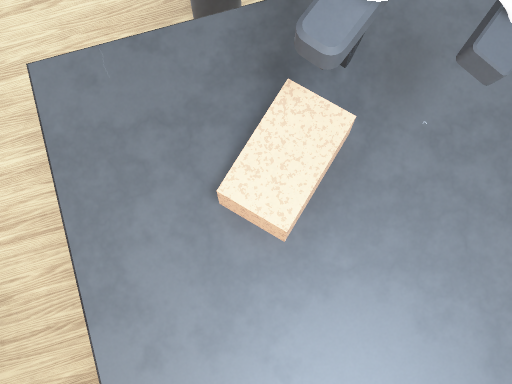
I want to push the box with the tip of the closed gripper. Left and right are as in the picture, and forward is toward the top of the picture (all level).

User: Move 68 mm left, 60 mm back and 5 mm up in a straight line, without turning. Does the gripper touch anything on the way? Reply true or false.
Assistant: true
